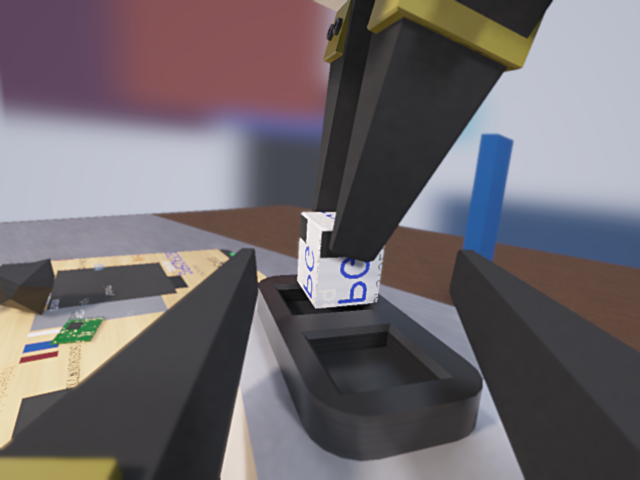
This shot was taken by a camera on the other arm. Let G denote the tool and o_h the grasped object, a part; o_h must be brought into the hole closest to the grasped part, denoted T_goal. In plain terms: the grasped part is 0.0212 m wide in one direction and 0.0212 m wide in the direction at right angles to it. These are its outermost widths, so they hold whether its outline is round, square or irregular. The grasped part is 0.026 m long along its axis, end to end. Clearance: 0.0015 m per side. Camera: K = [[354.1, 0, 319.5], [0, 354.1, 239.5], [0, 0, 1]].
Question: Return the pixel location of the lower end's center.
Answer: (335, 292)
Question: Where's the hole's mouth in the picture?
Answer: (320, 296)
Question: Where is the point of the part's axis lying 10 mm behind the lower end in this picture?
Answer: (337, 265)
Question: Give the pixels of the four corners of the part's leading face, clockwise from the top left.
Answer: (299, 282), (350, 278), (374, 303), (316, 308)
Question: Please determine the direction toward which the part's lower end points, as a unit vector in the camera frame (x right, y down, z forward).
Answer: [-0.07, 0.95, 0.29]
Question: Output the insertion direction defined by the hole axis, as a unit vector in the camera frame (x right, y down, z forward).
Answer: [-0.07, 0.98, 0.21]
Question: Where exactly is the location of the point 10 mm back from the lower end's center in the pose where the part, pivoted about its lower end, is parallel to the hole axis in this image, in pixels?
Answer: (337, 264)
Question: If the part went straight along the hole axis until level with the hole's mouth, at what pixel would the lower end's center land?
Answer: (334, 295)
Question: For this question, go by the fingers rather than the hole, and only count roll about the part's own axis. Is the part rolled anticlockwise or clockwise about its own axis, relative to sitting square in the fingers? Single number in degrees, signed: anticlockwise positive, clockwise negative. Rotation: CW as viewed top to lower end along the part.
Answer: 5.5
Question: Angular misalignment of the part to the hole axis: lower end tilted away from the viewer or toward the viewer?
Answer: Away
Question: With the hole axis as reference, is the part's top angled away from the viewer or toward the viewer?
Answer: Toward
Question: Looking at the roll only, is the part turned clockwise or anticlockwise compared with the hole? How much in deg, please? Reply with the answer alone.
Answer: Anticlockwise, 0.1°
